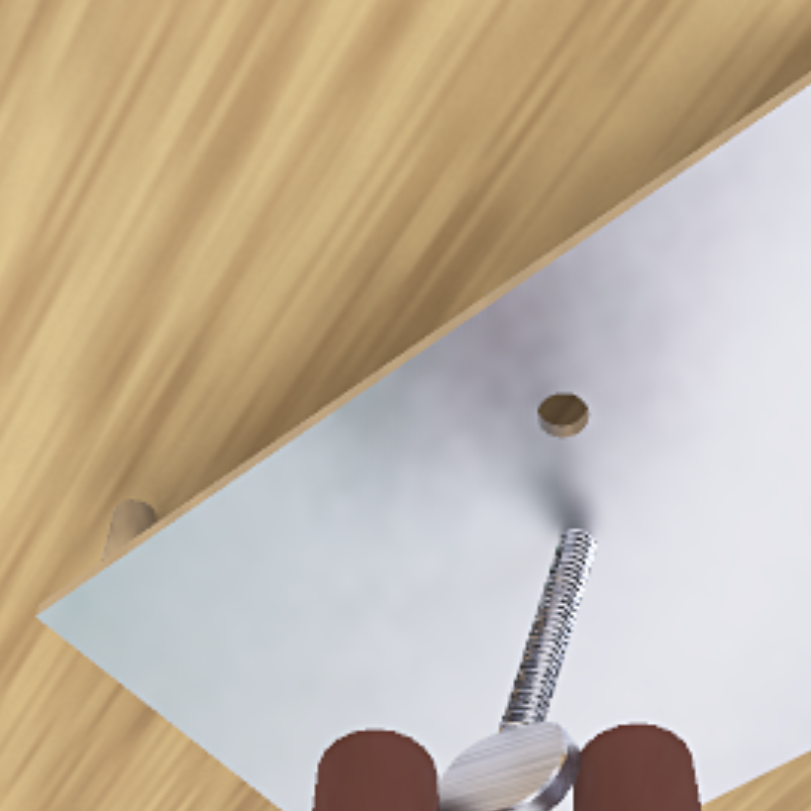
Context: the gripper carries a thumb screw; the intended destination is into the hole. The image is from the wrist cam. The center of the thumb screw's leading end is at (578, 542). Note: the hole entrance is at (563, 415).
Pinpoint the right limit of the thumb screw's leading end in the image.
(597, 544)
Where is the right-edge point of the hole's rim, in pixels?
(589, 413)
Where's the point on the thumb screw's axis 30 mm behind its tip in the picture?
(509, 766)
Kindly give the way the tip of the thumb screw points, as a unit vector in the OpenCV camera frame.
[0.22, -0.76, 0.60]
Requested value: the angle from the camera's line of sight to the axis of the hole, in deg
33 degrees
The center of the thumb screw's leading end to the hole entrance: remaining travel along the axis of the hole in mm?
1.2 mm
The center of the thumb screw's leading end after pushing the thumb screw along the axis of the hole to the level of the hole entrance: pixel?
(577, 535)
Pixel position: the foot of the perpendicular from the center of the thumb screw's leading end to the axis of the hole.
(563, 422)
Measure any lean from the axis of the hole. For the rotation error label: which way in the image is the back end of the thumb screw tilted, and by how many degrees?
Left, 15°
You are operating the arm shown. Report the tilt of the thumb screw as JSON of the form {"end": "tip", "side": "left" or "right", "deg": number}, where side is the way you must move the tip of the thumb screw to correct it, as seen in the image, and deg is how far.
{"end": "tip", "side": "left", "deg": 15}
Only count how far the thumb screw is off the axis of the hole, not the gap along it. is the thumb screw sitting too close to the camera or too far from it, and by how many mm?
too far from the camera, 14.4 mm
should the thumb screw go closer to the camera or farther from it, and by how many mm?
closer to the camera, 14.4 mm
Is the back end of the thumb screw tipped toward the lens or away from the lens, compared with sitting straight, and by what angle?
Away from the lens, 4°
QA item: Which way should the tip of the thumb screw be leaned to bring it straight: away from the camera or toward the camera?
The tip should be leaned 4° away from the camera.
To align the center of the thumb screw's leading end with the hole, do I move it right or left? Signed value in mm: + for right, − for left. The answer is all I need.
-0.6
